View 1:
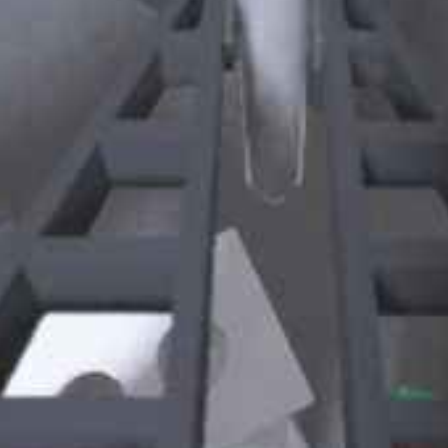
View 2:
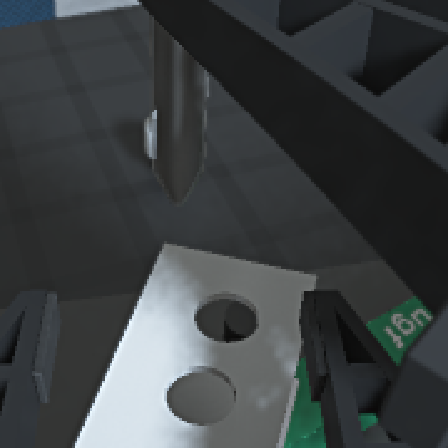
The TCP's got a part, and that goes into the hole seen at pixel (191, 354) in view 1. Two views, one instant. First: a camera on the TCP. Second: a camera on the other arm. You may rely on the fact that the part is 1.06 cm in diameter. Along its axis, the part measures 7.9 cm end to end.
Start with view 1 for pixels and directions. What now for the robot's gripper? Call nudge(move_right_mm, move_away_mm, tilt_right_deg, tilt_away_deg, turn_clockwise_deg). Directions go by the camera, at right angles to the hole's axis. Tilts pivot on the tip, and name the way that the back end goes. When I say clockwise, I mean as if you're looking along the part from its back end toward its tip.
nudge(-16.8, -23.8, 0, 0, 0)
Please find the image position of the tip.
(273, 198)
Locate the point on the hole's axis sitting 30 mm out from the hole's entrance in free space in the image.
(177, 273)
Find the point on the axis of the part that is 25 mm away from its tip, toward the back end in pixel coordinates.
(273, 123)
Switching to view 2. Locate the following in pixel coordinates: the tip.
(177, 202)
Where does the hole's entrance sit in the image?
(226, 317)
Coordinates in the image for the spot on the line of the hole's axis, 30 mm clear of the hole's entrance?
(237, 195)
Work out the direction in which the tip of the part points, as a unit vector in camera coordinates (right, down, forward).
[0.00, 0.72, 0.69]
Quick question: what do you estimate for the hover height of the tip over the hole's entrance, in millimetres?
4
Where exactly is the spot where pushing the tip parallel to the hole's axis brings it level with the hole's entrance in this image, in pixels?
(177, 216)
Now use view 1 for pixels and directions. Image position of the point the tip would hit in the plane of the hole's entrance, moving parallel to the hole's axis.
(274, 209)
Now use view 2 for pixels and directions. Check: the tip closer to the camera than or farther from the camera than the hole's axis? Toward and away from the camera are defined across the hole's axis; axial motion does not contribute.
Farther
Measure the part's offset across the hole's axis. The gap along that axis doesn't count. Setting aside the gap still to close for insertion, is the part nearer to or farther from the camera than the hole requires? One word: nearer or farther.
farther
